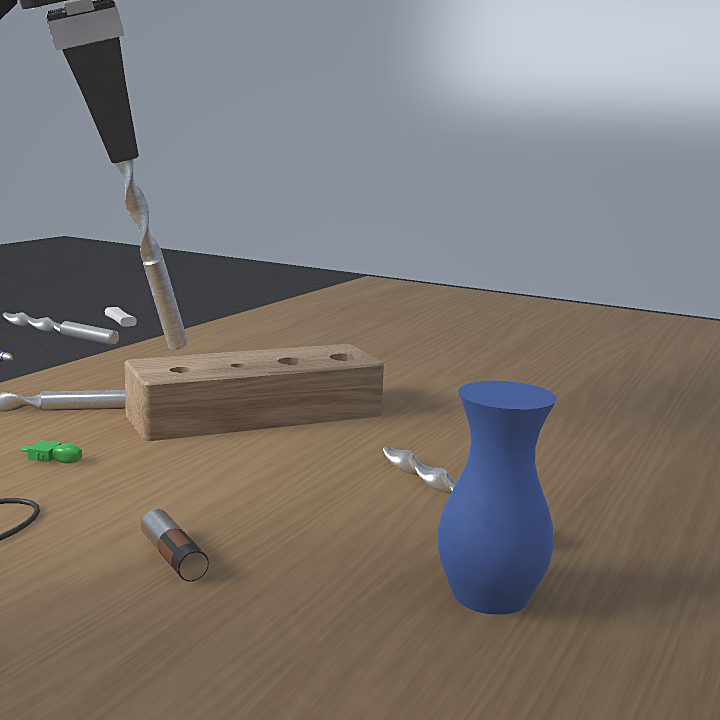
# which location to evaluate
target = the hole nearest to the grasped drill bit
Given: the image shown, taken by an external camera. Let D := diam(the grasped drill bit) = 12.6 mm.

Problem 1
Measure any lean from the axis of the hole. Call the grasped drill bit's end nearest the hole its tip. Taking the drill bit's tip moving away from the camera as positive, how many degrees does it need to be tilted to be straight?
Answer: -9.4°
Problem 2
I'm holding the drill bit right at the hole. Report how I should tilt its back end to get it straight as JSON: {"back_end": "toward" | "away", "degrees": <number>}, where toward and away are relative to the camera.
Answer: {"back_end": "away", "degrees": 9.4}
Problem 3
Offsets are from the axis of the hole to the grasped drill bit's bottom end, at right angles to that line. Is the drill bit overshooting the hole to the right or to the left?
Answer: left
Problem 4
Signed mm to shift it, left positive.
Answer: -1.3 mm
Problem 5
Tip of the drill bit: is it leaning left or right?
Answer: Right.
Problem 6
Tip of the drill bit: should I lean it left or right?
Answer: Left.
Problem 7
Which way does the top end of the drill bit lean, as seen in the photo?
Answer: Left
